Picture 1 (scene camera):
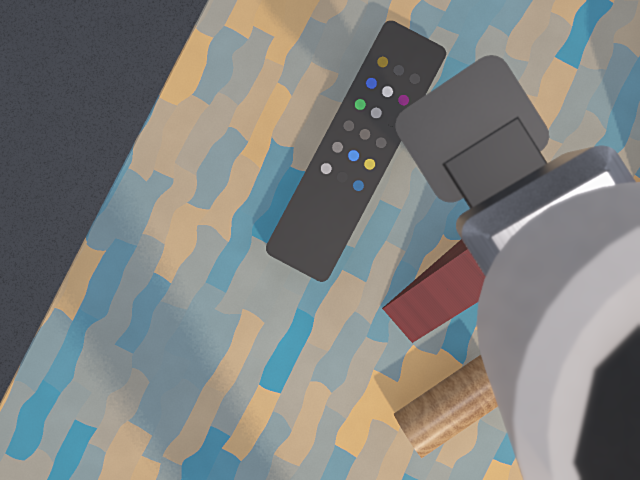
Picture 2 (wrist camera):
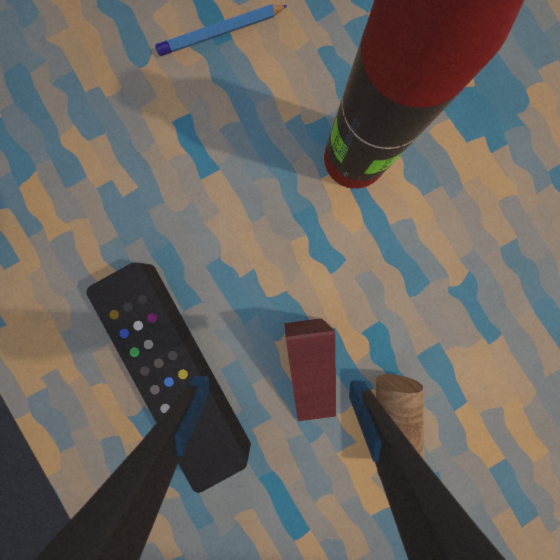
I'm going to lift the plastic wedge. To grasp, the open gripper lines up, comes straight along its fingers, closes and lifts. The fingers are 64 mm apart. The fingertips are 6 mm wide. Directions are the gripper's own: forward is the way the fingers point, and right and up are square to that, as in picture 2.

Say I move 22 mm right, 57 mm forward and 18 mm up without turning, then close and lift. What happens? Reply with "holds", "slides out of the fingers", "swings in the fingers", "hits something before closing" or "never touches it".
never touches it
